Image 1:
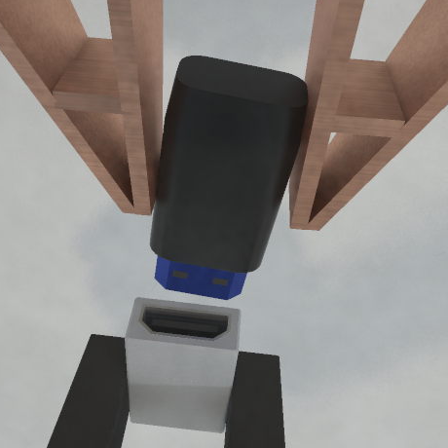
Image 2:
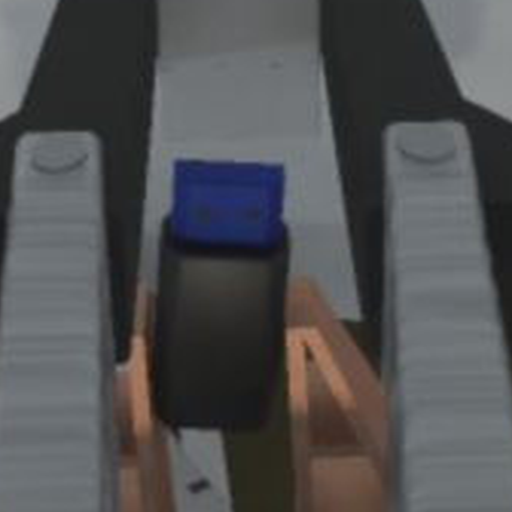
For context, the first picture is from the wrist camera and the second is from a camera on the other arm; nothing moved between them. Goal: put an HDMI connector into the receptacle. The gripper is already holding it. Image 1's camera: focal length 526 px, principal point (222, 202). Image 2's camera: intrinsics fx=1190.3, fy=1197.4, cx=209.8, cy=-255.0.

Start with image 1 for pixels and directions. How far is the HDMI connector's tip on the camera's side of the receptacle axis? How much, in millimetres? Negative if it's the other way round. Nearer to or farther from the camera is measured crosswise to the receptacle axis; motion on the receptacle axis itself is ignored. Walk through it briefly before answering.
Image 1: tip at (197, 285), receptacle at (184, 322)
Image 2: tip at (229, 171), receptacle at (240, 117)
Let g be the gap along the axis, d the offset away from image 1's camera, and s the offset to the right in image 1
s ≈ 1.7 mm
In image 1 it looks 6.0 mm out along the axis: 0.6 g + 0.8 d - 0.01 s = 6.0
In image 2 it looks 6.4 mm out along the axis: 0.82 g - 0.57 d - 0.04 s = 6.4
Solving: g = 8.6 mm, d = 1.1 mm
=> -1.1
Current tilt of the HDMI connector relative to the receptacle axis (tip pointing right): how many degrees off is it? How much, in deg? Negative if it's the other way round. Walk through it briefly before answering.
Tip at (197, 285)
30 mm back along its center line: (232, 128)
If it were straight, that would be at (210, 124)
The difference has a component of 22.5 px right
At about 8.11 px/mm, that's 22.5 / 8.11 = 2.8 mm
Its rear end leans asin(2.8 / 30) = 5° that way, so its tip points left
=> -5
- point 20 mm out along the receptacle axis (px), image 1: (189, 238)
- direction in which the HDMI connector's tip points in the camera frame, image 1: [-0.17, 0.75, 0.64]
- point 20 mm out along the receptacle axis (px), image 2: (245, 254)
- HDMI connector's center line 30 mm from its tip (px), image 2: (215, 364)
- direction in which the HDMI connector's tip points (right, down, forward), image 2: [0.06, -0.95, -0.30]
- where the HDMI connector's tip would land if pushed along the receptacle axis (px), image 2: (227, 111)
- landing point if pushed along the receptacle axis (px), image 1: (195, 318)
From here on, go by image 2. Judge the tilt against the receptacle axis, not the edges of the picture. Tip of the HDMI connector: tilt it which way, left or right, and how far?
5° to the left
